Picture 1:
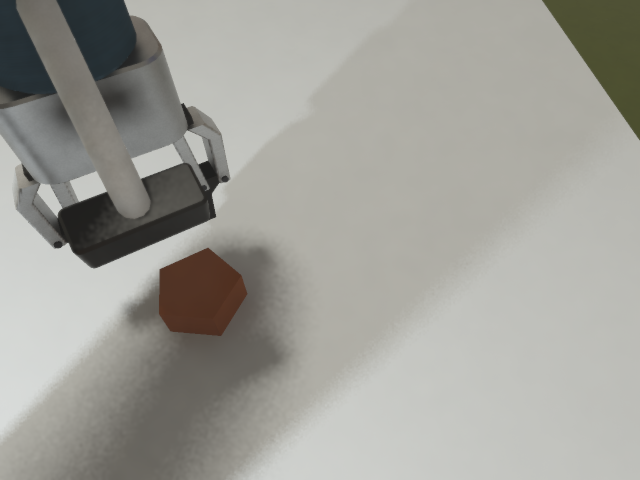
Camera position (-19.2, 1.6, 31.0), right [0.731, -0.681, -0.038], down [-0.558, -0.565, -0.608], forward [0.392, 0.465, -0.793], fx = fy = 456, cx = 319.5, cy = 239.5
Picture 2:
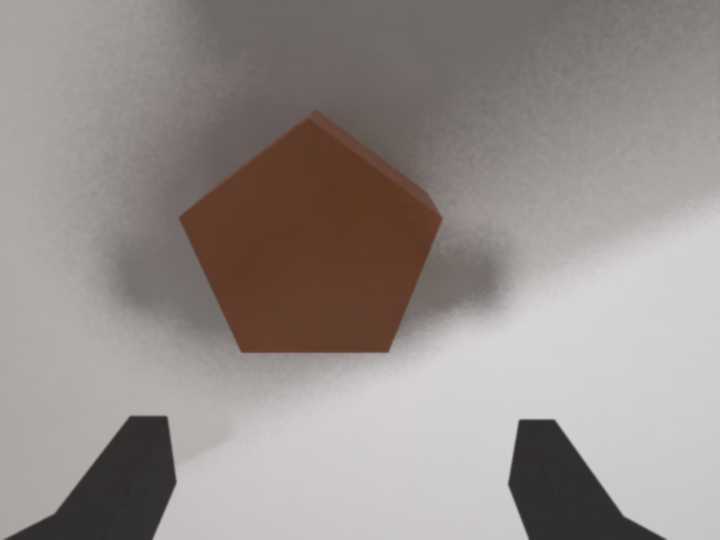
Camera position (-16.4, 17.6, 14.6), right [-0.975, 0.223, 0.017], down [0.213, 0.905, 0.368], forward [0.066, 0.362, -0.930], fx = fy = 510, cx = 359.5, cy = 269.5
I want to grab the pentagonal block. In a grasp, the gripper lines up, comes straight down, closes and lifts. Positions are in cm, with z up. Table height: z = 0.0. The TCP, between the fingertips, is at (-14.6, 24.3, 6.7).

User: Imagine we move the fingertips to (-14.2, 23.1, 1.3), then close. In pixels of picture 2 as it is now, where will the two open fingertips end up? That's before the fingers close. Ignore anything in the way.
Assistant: (203, 288) and (436, 292)

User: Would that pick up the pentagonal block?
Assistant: Yes.

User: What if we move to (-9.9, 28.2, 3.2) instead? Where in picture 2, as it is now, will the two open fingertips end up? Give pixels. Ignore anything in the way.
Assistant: (105, 502) and (333, 503)

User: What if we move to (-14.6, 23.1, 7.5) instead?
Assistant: (132, 427) and (518, 430)

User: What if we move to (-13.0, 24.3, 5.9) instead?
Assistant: (110, 439) and (424, 442)

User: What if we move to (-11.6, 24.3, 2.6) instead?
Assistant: (115, 366) and (358, 369)

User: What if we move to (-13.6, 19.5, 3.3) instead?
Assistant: (101, 183) and (398, 189)

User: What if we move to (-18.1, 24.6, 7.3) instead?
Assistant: (349, 452) and (713, 454)
